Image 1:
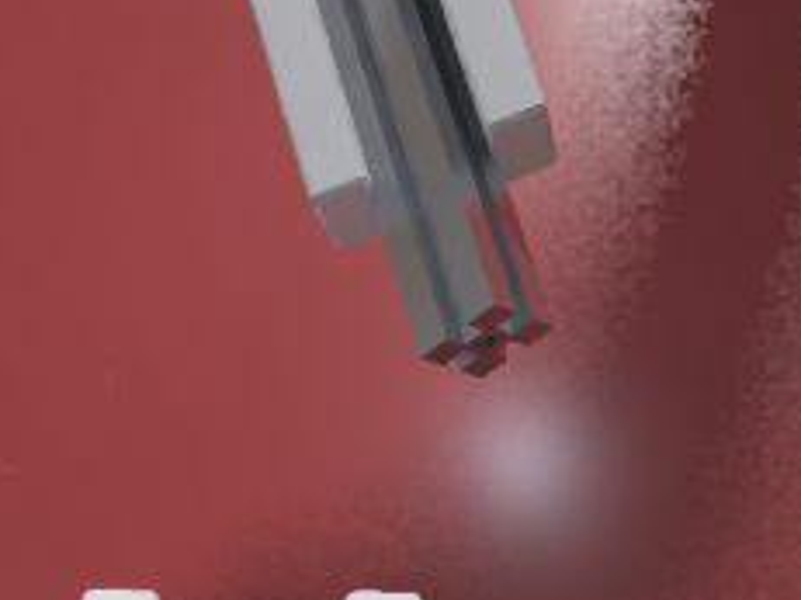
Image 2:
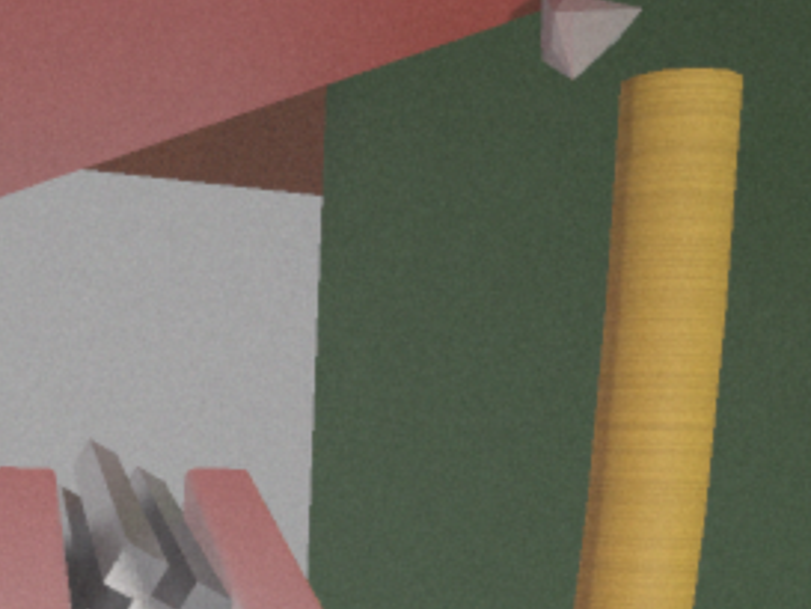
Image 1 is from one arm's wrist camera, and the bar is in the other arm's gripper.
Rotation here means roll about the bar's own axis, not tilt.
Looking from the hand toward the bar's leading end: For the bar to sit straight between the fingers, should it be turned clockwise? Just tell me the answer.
No
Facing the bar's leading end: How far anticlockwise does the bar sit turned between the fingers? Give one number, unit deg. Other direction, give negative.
29
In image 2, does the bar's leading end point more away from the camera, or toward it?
Away
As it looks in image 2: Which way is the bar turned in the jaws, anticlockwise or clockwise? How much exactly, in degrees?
Clockwise, 29°
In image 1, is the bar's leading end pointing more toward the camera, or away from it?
Toward
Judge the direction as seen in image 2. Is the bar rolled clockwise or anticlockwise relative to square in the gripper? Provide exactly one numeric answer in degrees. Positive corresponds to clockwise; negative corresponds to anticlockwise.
29
